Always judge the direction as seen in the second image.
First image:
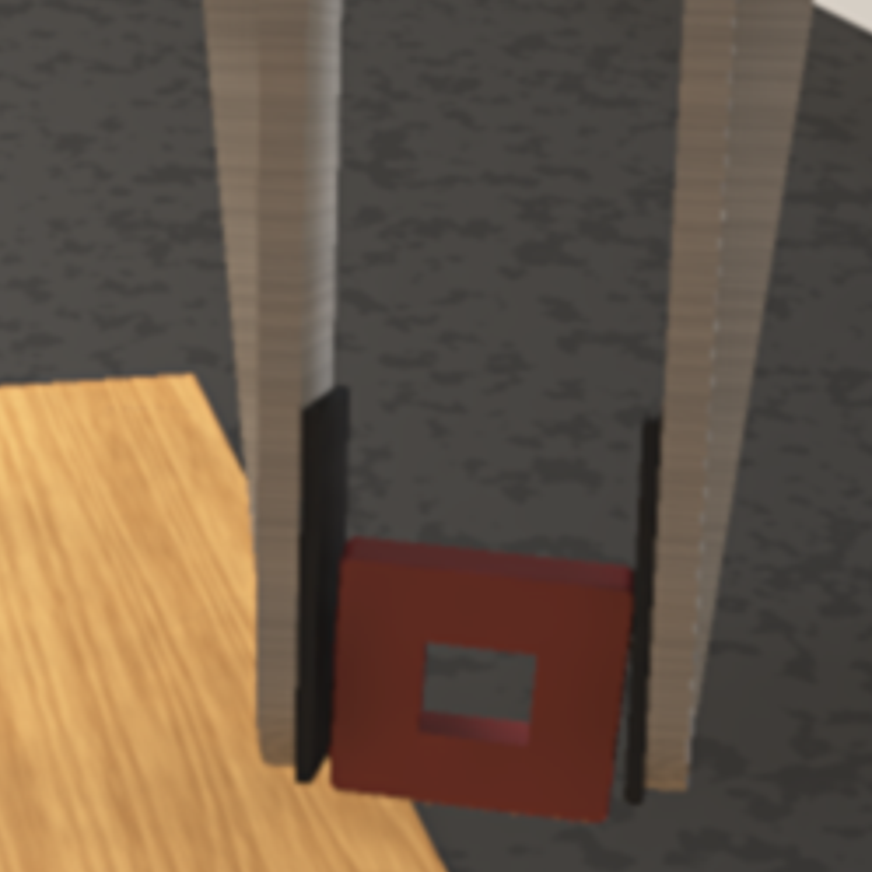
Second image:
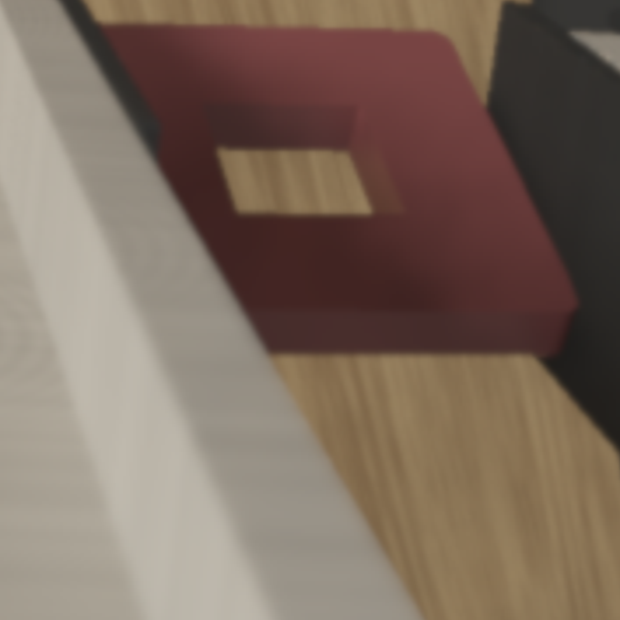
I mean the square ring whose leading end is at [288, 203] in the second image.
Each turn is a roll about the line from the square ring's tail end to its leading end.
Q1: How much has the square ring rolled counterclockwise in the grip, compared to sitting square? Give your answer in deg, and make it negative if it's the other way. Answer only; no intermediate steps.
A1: 4
